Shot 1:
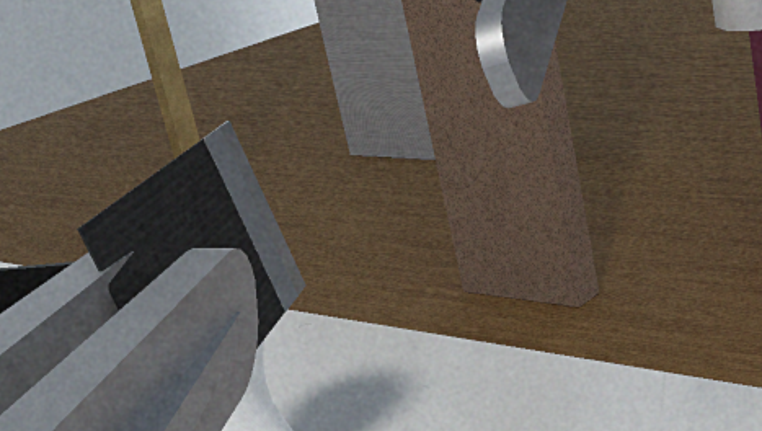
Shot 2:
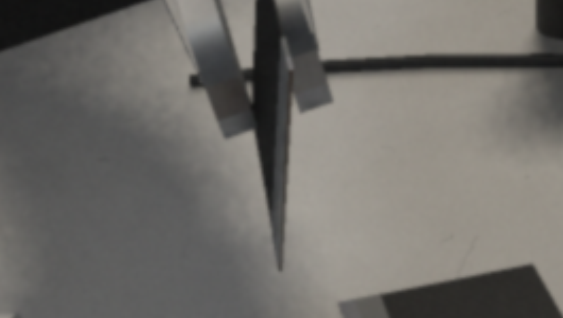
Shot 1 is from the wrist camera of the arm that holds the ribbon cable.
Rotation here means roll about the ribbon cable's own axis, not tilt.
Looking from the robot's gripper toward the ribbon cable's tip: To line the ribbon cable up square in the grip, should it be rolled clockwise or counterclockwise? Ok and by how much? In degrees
Clockwise, 20 deg
